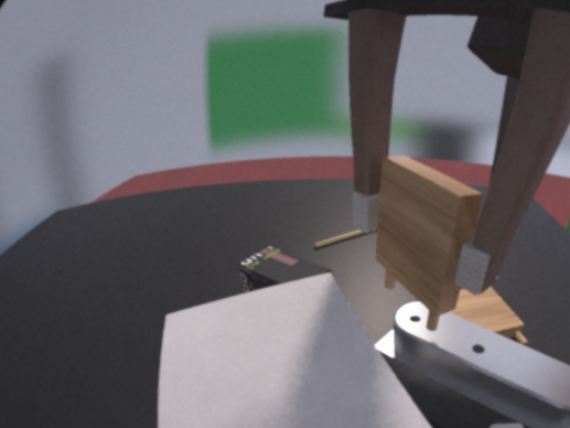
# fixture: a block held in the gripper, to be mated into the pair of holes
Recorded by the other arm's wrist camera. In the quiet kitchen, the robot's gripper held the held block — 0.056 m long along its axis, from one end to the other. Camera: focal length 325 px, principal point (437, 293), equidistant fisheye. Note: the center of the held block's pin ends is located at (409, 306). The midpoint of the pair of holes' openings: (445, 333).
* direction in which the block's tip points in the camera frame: [-0.15, 0.78, 0.60]
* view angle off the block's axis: 50°
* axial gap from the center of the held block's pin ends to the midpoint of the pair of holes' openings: 4.8 mm
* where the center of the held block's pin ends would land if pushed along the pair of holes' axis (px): (408, 315)
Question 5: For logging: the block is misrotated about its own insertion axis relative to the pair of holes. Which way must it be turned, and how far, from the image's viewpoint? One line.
counterclockwise 20 degrees
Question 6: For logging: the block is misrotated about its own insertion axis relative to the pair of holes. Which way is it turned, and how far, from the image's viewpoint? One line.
clockwise 20 degrees
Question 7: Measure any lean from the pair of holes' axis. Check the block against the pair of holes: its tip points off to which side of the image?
Left
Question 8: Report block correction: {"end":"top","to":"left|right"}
{"end":"top","to":"left"}
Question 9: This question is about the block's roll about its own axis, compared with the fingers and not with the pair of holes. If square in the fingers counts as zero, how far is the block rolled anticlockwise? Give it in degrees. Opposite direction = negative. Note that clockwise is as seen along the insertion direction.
-13
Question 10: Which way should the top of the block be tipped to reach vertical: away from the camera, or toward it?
away
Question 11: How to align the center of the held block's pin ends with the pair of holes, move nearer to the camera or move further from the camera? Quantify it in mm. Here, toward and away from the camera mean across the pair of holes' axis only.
nearer, 8.5 mm
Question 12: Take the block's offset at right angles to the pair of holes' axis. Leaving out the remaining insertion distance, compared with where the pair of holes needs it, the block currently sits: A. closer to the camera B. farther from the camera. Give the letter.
B
